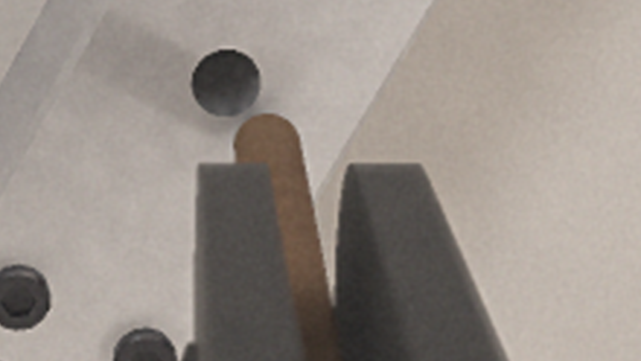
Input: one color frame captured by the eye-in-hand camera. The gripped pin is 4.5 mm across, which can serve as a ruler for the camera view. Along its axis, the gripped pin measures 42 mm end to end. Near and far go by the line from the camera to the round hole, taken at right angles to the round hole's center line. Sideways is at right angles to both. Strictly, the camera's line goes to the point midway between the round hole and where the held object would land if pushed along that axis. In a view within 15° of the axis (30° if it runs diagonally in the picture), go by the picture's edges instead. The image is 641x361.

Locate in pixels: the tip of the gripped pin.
(267, 145)
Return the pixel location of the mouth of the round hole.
(226, 83)
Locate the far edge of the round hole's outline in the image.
(239, 113)
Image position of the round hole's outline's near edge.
(213, 52)
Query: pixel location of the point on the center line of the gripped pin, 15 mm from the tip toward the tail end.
(278, 222)
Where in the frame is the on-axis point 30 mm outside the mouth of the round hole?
(286, 229)
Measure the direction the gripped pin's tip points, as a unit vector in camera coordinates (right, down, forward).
[0.00, -0.36, 0.93]
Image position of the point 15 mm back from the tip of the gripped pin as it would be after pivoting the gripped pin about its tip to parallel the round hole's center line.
(298, 218)
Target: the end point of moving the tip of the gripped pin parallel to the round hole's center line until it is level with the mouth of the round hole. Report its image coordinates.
(260, 129)
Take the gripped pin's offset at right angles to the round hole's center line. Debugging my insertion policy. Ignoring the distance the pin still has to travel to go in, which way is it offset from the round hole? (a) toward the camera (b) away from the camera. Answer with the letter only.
b
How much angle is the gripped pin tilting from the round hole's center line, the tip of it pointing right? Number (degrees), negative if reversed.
+5
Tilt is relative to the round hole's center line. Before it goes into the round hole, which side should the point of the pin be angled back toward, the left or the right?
It should be angled back toward the left.
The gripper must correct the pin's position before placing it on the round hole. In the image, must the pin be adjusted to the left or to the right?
To the left
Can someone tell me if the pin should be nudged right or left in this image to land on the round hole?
It should be nudged left.
